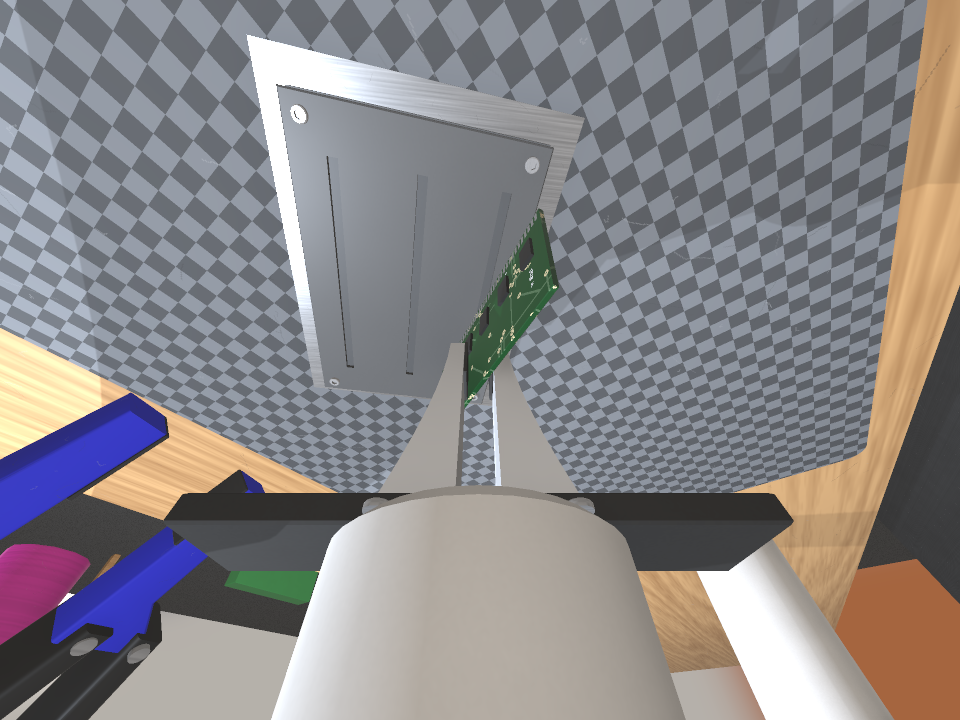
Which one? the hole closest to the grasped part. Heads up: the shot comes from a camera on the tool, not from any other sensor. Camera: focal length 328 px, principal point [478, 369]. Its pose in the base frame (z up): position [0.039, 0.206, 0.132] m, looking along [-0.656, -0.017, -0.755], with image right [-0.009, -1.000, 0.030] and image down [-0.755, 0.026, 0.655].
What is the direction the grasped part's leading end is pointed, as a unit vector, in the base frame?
[0.14, -0.07, -0.99]
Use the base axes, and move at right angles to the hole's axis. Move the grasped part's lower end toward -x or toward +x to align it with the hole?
-x
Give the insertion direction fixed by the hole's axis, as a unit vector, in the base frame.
[0.00, 0.00, -1.00]
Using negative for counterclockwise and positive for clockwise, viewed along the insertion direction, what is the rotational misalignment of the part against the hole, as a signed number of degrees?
+14°
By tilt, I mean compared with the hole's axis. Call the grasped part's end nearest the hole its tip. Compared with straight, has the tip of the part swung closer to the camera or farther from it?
closer
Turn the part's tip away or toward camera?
away
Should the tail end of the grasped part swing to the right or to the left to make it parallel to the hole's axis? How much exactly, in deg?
Right, 4°
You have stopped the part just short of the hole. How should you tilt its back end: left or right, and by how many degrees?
Right, 4°
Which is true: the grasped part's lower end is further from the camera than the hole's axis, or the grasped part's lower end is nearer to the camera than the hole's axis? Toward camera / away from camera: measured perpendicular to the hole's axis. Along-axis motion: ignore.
Nearer
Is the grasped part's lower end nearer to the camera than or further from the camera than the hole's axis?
Nearer
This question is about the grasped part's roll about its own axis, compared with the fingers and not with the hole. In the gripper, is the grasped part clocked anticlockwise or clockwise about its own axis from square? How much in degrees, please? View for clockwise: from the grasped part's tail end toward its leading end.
Clockwise, 25°
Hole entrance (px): [482, 305]
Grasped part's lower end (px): [481, 308]
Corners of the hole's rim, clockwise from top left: [501, 193], [511, 195], [469, 380], [462, 380]
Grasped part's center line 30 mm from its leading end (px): [478, 365]
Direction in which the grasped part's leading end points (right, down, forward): [0.04, -0.75, 0.66]
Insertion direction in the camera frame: [-0.03, -0.66, 0.75]
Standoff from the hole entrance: 6.8 mm
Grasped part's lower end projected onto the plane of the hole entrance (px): [481, 299]
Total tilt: 9°
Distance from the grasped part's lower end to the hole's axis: 3.0 mm
